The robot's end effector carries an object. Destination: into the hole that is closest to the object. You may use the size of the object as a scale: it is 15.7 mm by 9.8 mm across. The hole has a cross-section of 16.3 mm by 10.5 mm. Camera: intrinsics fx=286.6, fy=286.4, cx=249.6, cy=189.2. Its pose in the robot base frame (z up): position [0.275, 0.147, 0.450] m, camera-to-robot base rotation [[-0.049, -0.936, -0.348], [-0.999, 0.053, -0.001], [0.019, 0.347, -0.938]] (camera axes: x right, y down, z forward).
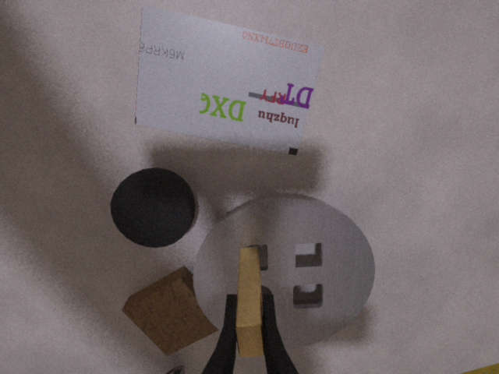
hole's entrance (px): (257, 258)
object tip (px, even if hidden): (250, 259)
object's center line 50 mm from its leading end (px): (250, 337)
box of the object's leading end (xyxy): [240, 247, 259, 271]
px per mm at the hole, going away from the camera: 1.6
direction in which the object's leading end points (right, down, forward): [0.00, -0.35, 0.94]
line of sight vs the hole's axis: 34 deg
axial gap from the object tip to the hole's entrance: 0.2 mm
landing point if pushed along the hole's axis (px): (250, 259)
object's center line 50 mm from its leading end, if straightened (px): (252, 337)
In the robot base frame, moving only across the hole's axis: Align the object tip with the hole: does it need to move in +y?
no
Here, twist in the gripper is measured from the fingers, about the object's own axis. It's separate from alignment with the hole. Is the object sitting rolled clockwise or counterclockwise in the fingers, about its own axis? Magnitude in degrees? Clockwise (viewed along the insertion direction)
counterclockwise, 6 deg
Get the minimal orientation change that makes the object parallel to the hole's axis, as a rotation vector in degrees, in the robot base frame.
[1, 0, 0]
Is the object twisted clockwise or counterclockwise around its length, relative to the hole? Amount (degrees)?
counterclockwise, 3 deg
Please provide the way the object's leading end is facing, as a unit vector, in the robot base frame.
[0.00, -0.02, -1.00]
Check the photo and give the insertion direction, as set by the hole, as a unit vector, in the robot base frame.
[0.00, 0.00, -1.00]
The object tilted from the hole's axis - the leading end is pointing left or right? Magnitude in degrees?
right, 1 deg
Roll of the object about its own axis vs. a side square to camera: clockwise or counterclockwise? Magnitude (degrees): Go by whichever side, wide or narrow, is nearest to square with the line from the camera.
counterclockwise, 6 deg
